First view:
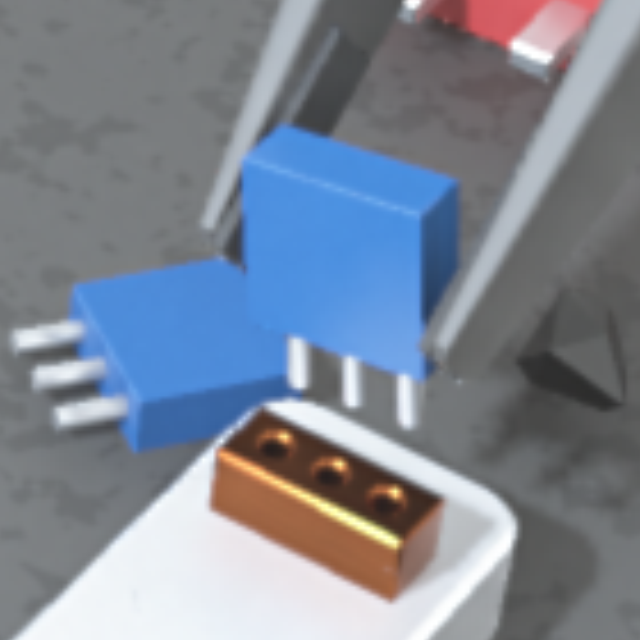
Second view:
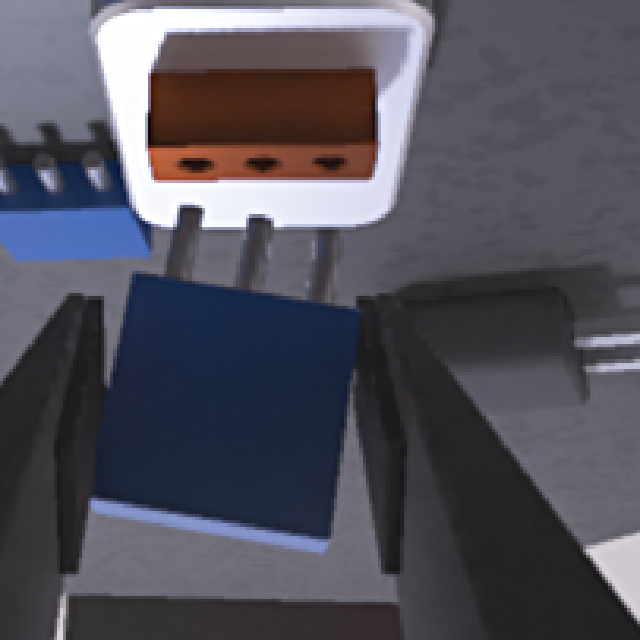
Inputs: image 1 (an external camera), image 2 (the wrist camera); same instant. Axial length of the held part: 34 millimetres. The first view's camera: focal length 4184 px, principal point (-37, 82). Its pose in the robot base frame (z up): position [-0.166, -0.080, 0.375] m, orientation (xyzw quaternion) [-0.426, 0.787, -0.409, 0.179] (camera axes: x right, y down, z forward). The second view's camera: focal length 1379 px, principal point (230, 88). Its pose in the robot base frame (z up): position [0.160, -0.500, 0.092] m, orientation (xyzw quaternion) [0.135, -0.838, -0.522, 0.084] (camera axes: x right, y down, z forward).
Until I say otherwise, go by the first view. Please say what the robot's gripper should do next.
Tilt the held part's back end 9° right and 4° towards the camera, pivoting on its tip. Move the held part 0.17 cm left and 0.43 cm towards the camera. Then guide it straight in.
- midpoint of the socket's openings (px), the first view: (330, 472)
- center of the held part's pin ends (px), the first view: (356, 400)
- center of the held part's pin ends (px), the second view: (260, 219)
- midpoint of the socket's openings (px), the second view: (262, 164)
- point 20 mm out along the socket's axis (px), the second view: (264, 327)
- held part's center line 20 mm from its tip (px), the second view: (230, 392)
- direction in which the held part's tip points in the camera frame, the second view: [0.17, -0.89, 0.43]
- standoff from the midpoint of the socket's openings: 0.87 cm
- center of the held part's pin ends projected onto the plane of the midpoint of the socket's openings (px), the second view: (259, 149)
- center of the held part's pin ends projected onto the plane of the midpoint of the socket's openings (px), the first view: (347, 452)
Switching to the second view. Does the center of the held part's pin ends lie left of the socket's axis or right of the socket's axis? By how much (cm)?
0.03 cm left
